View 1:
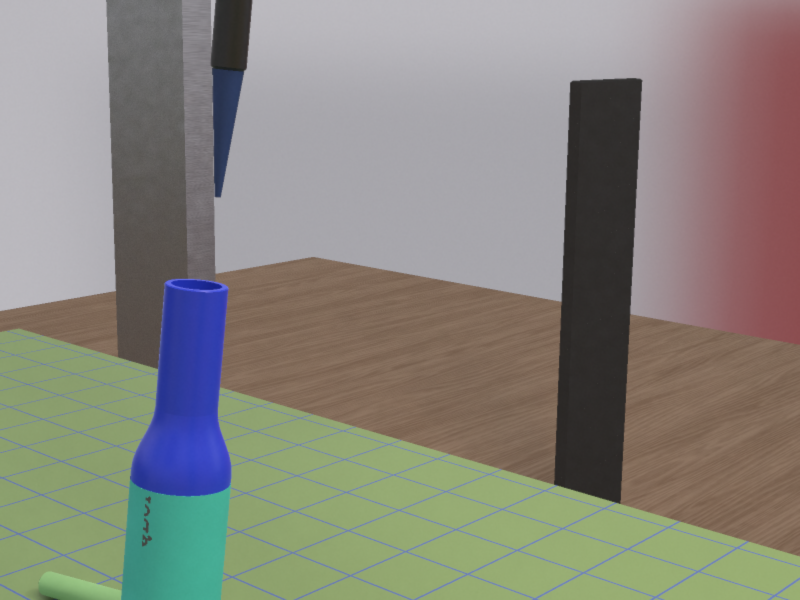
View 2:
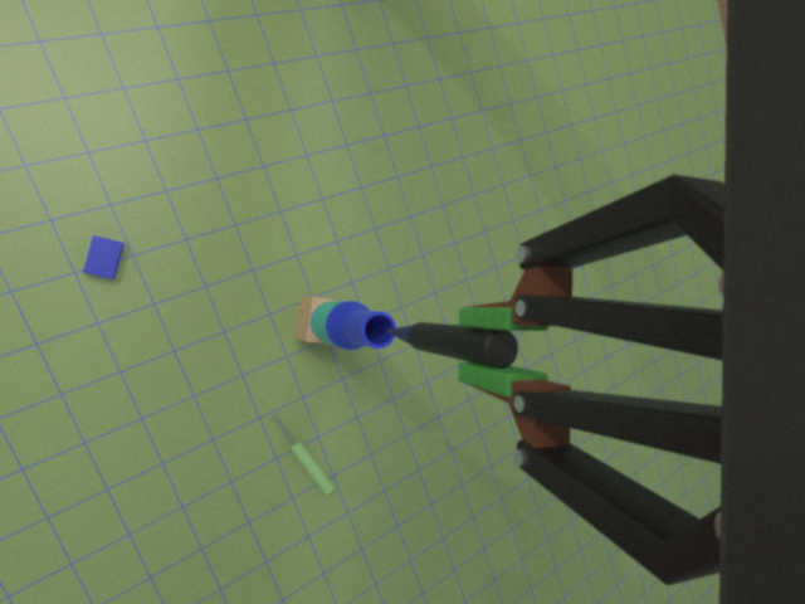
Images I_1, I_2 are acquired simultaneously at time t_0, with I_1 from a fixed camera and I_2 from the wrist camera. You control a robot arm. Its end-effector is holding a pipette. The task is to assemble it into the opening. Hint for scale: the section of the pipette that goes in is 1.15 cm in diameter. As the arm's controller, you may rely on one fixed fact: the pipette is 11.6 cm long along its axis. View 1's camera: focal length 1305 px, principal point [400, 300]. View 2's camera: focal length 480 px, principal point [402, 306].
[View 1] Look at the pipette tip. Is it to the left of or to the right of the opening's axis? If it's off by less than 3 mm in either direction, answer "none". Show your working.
Tip at [217, 197], opening at [196, 284]
Gap along the axis ≈ 33.0 mm
Pushed straight in, it lands at [210, 285]
Its miss has a component of 13.6 px right
Scale that way ≈ 2.74 px/mm
Offset = 13.6 / 2.74 = 5.0 mm
Answer: right
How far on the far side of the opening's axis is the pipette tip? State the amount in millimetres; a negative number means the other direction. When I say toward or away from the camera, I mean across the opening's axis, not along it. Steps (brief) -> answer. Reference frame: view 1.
View 1: tip at [217, 197], opening at [196, 284]
View 2: tip at [388, 331], opening at [379, 330]
Let g be the gap along the axis, d the offset away from view 1's camera, and s the offset to the right in view 1
s ≈ 5.0 mm
In view 1 it looks 32.5 mm out along the axis: 0.98 g + 0.18 d = 32.5
In view 2 it looks -0.3 mm across the axis (down is positive): 0.98 d - 0.17 s = -0.3
Solving: g = 33.1 mm, d = 0.6 mm
Answer: +0.6
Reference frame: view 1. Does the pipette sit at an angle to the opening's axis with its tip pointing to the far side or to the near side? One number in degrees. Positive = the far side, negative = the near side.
0
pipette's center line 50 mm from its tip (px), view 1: [229, 58]
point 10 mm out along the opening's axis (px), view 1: [198, 258]
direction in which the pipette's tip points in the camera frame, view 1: [-0.11, 0.98, 0.18]
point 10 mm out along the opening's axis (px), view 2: [384, 330]
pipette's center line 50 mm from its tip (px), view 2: [424, 336]
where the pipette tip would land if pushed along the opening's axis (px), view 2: [371, 328]
